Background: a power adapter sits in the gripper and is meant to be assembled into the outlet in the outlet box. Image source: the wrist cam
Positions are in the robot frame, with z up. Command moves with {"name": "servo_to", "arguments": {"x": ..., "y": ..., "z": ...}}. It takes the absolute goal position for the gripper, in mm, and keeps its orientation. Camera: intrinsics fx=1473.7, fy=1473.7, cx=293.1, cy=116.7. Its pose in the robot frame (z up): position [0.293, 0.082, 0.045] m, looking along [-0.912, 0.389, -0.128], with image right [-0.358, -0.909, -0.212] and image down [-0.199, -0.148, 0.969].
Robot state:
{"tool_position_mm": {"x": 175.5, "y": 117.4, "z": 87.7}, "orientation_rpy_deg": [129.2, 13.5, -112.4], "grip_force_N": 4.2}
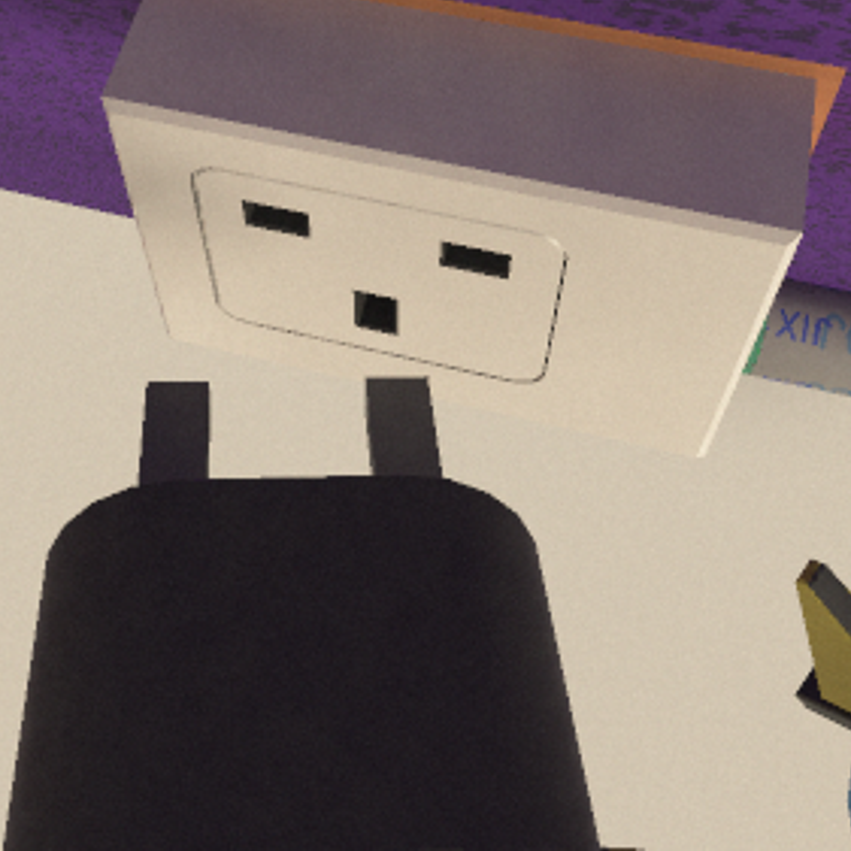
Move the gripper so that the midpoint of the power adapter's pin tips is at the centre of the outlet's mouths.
{"name": "servo_to", "arguments": {"x": 164.4, "y": 115.7, "z": 67.4}}
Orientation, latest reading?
[129.2, 13.5, -112.4]
